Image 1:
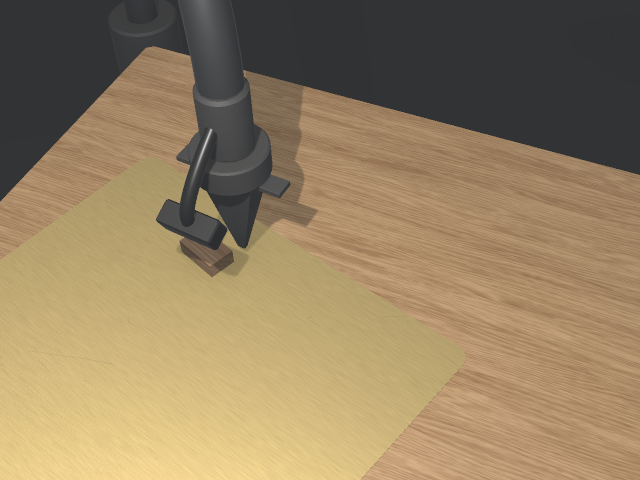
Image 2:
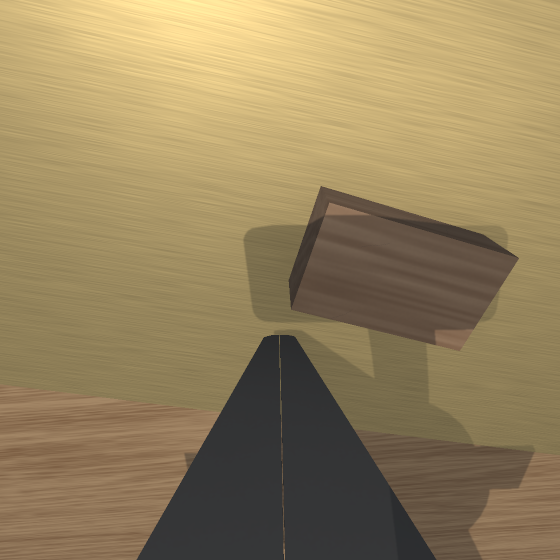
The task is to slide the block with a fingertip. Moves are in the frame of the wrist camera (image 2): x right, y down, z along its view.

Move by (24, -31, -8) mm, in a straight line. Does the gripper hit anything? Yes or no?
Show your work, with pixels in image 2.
Path of the gripper's tip: (279, 340) to (369, 230)
Height above the table: 11 mm to 5 mm
After 10 mm, a finger hits the block at (325, 318).
Answer: Yes

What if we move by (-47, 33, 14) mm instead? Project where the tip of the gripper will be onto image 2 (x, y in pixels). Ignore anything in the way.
(138, 433)
